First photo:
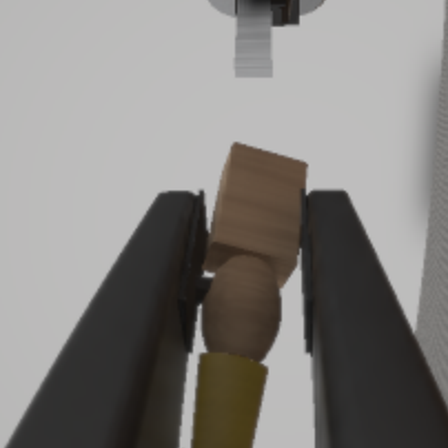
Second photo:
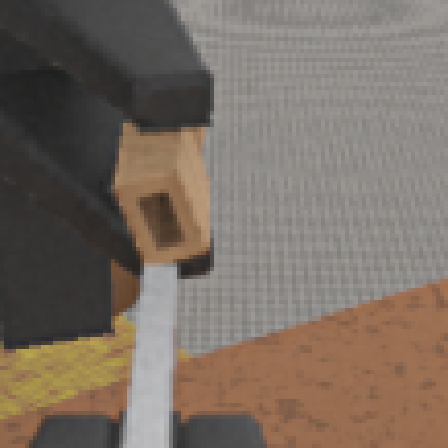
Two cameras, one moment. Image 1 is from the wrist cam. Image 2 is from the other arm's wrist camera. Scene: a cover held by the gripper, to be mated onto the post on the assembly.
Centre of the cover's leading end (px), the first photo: [264, 167]
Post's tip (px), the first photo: [253, 71]
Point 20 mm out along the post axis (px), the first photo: [252, 158]
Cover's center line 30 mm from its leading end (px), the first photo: [233, 364]
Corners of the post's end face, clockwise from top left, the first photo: [234, 64], [272, 63], [272, 77], [235, 78]
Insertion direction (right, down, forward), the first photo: [-0.03, -0.80, 0.60]
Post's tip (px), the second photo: [161, 297]
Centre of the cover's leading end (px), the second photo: [161, 221]
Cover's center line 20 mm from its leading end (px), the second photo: [167, 141]
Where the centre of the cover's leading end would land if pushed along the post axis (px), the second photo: [153, 313]
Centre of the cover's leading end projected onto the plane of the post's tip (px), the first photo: [263, 67]
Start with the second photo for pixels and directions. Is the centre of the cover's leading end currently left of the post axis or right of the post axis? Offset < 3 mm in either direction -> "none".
none
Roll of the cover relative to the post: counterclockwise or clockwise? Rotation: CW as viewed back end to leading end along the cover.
Clockwise
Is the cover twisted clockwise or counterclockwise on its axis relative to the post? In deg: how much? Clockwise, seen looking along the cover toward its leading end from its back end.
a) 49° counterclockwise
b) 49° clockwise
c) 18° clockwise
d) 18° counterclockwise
c
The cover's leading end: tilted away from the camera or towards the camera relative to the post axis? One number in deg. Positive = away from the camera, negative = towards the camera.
+7
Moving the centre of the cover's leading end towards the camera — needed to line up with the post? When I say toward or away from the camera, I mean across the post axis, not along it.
Yes
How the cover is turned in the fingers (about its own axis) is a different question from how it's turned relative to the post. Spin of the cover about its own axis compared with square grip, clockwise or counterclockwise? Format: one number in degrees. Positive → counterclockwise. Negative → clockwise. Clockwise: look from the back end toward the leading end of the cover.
-18
